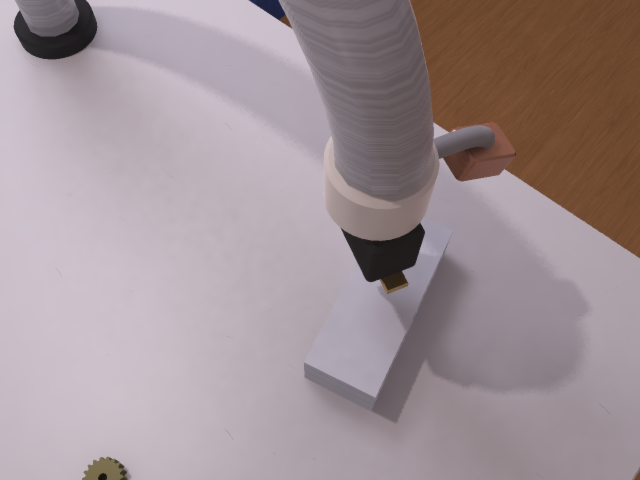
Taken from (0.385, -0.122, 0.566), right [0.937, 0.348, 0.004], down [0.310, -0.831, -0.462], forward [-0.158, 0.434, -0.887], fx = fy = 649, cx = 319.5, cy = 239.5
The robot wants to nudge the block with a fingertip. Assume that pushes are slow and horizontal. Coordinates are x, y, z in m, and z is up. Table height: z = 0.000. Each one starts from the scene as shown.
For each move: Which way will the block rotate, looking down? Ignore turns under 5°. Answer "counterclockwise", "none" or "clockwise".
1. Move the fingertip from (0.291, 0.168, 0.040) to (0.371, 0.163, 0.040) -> clockwise
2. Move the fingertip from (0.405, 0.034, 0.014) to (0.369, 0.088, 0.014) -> clockwise
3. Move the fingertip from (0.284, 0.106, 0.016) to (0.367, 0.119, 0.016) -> clockwise
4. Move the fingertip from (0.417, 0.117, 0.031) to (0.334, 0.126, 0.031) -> counterclockwise
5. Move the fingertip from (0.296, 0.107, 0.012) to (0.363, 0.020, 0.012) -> counterclockwise
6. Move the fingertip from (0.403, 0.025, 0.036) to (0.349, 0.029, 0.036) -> clockwise
